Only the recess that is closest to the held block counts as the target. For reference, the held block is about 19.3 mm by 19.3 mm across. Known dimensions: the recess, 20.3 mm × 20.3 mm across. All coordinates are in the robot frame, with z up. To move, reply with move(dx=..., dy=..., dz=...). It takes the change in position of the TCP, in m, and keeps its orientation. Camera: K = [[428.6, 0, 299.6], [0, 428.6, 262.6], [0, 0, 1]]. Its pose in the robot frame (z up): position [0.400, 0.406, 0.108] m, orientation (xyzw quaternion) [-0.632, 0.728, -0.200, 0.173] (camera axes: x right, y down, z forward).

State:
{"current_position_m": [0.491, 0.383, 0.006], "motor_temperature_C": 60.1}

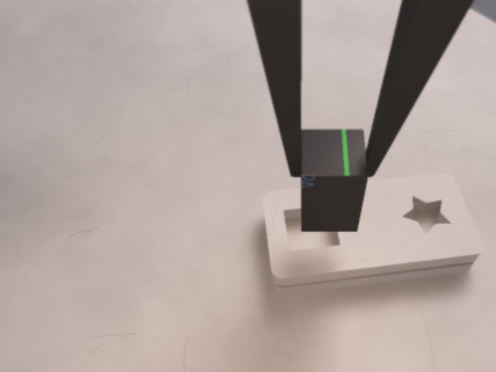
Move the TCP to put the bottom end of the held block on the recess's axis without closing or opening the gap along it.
move(dx=0.008, dy=0.004, dz=0.000)
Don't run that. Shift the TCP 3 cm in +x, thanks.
move(dx=0.030, dy=0.000, dz=0.000)
